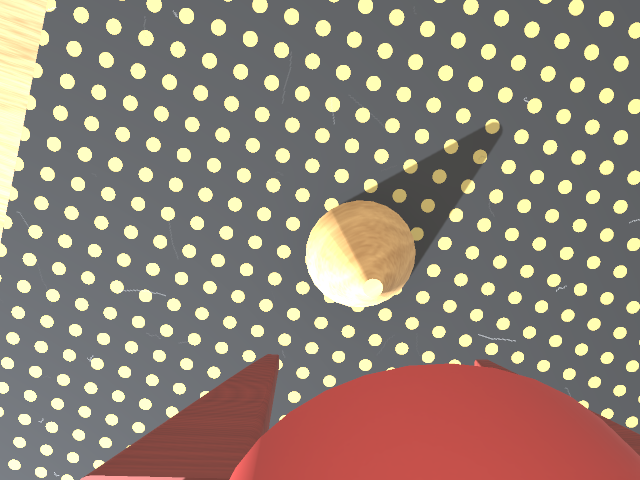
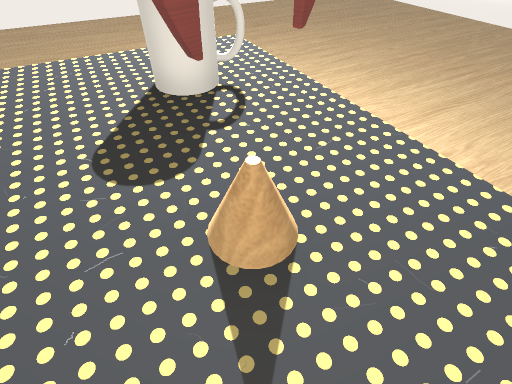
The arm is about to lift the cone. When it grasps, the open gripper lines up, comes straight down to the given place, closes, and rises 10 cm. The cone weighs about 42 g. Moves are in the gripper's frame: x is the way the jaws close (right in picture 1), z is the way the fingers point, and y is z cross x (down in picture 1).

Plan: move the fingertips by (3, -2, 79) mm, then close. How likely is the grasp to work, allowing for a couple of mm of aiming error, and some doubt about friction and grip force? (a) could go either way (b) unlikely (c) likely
a

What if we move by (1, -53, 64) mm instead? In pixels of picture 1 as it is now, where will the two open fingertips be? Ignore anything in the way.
(296, 174) and (438, 177)

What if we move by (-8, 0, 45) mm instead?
(270, 308) and (417, 311)

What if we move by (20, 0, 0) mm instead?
(342, 362) and (537, 367)

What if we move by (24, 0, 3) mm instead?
(356, 359) and (547, 363)

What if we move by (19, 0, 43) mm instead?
(337, 312) and (486, 315)

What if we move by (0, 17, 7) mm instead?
(280, 398) and (461, 402)

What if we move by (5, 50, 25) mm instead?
(296, 450) and (451, 453)

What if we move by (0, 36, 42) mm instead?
(287, 392) and (431, 395)
